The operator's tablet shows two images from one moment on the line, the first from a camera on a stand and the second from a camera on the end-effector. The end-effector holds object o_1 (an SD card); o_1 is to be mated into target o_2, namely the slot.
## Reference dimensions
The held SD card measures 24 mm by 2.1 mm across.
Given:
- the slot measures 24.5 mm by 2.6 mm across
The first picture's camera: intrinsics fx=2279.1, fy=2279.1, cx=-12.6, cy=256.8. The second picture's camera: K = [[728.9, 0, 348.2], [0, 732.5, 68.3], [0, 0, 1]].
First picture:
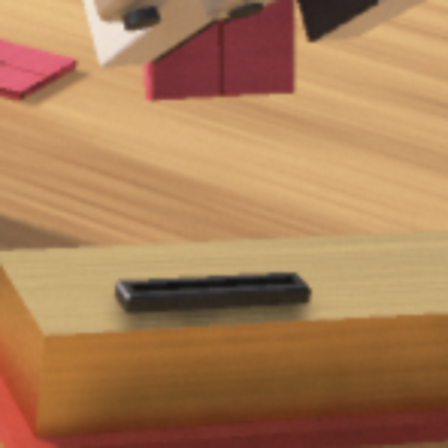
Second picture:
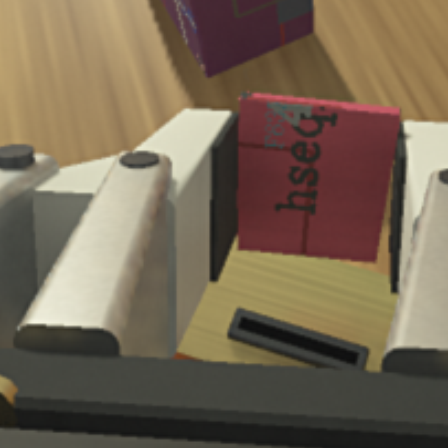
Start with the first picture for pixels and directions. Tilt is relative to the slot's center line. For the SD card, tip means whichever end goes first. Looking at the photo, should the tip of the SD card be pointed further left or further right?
It should be pointed further left.

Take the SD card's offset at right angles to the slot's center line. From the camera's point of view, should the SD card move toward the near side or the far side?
Toward the near side.

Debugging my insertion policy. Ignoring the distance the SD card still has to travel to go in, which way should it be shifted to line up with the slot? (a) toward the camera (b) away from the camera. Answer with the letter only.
a

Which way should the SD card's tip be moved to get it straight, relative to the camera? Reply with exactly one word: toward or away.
away

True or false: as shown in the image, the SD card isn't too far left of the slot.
False
